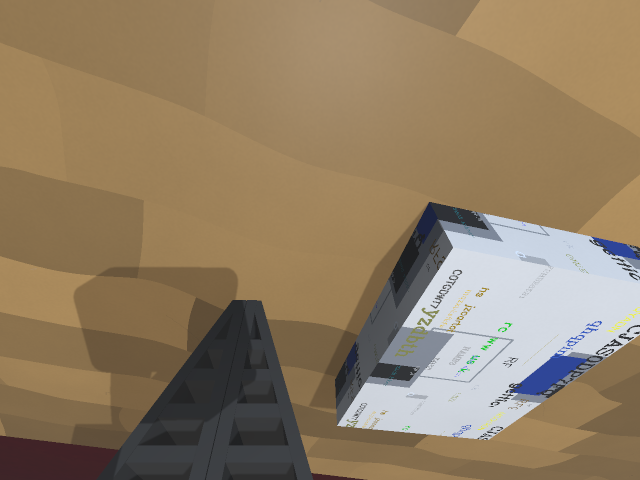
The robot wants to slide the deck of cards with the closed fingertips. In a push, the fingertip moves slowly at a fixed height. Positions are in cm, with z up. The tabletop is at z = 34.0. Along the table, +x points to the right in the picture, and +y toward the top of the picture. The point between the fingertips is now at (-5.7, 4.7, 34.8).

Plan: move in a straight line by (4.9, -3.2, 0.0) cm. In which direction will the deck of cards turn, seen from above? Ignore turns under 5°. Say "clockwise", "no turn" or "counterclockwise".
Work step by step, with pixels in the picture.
The push goes from (249, 317) to (390, 369).
In the picture, it goes mostly right.
The center of mass is at (465, 349).
The push's line passes below the center of mass.
Pushing right, below the center of mass, turns it counterclockwise.
Answer: counterclockwise
